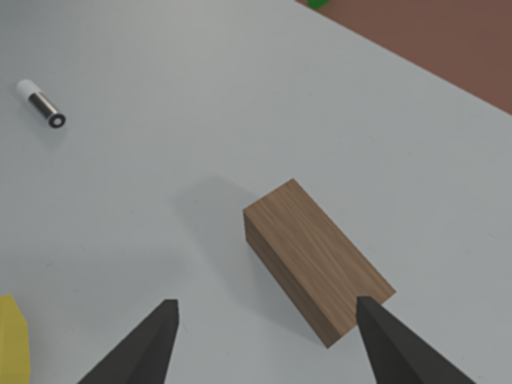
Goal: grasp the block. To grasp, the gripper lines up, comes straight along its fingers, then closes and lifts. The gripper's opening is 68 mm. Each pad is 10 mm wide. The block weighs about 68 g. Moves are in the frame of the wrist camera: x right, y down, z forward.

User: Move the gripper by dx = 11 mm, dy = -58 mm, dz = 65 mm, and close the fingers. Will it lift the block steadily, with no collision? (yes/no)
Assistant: no

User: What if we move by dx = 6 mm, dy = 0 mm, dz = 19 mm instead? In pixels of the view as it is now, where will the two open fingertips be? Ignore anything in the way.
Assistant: [201, 295] and [357, 293]

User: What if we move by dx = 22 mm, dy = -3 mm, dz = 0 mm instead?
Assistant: [235, 302] and [412, 299]

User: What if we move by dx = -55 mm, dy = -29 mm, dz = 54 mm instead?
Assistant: [96, 222] and [224, 220]
